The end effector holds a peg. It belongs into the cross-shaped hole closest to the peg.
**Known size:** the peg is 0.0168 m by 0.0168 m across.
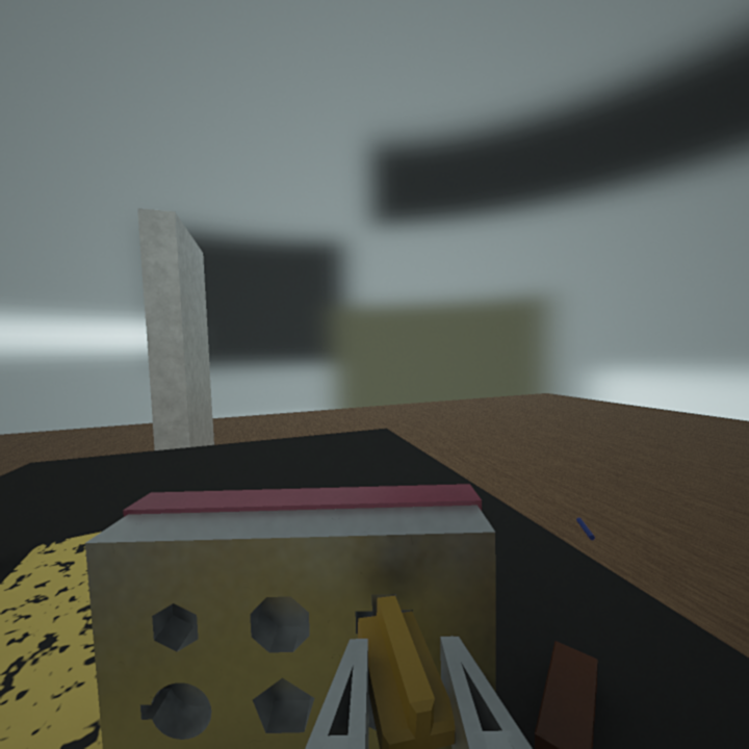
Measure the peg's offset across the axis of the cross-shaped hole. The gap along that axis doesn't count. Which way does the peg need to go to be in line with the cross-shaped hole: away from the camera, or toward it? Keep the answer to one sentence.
It needs to go away from the camera.
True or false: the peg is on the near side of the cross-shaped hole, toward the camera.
True
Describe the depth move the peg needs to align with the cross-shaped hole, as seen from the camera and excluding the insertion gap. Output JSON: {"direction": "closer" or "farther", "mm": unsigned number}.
{"direction": "farther", "mm": 8}
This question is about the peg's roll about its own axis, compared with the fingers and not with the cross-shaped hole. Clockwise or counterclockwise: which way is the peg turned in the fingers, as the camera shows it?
clockwise
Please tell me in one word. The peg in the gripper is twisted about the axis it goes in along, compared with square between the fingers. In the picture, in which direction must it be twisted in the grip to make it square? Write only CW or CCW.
CCW
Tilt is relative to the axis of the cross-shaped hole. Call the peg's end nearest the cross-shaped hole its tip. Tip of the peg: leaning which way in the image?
Left
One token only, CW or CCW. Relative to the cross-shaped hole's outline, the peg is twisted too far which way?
CW
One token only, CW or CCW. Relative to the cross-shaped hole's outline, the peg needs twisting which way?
CCW
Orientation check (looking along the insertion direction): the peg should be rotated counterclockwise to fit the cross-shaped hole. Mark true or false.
True
